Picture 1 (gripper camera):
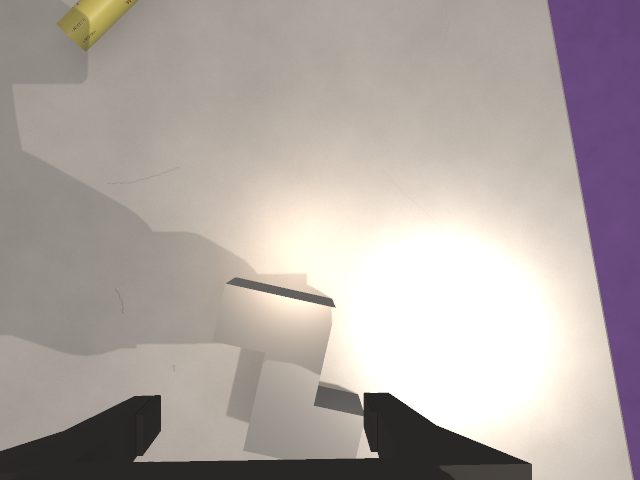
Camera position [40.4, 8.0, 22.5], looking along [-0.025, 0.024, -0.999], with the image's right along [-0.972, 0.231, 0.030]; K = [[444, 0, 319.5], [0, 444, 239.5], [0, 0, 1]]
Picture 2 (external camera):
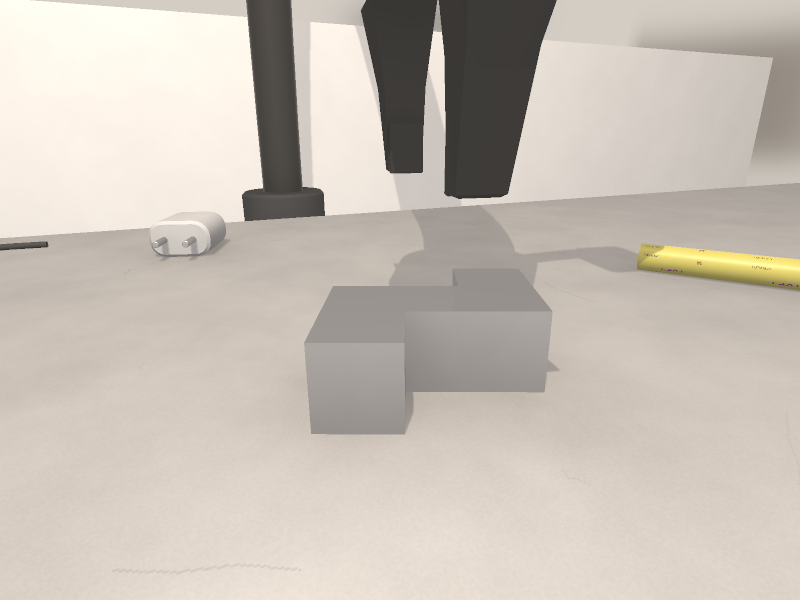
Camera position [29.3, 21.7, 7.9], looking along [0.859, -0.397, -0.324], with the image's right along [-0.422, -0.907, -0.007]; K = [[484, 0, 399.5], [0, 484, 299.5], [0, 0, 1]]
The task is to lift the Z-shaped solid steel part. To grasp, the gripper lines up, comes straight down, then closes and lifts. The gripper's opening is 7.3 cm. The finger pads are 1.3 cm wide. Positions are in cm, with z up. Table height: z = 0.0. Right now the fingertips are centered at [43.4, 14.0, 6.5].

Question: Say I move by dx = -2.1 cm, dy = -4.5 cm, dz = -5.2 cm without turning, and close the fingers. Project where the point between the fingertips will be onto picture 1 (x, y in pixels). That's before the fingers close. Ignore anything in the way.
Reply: [294, 266]

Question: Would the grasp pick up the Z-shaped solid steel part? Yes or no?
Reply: No

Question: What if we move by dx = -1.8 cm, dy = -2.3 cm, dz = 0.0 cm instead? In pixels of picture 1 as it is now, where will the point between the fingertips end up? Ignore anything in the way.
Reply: [297, 337]

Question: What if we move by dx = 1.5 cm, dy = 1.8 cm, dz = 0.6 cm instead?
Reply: [230, 478]

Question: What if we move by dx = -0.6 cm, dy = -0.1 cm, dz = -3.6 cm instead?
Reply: [283, 374]

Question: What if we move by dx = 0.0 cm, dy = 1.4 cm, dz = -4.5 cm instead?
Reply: [279, 400]
